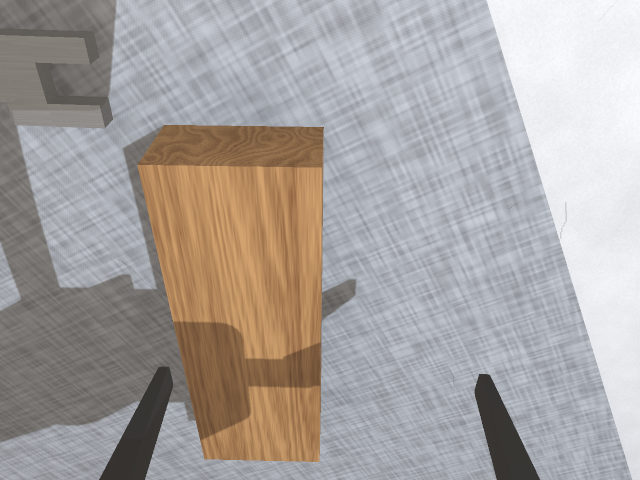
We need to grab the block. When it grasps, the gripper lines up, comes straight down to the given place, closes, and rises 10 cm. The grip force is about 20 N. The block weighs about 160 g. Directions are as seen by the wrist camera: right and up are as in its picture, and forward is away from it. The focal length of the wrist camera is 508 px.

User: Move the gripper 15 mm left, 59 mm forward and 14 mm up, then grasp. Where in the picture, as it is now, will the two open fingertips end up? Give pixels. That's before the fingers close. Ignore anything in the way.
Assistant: (175, 303) and (394, 308)

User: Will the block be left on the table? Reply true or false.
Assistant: false

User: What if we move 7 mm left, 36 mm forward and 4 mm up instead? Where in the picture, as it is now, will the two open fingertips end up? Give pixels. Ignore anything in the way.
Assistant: (180, 337) and (425, 342)

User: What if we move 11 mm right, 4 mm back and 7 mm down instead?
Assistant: (204, 401) and (518, 409)
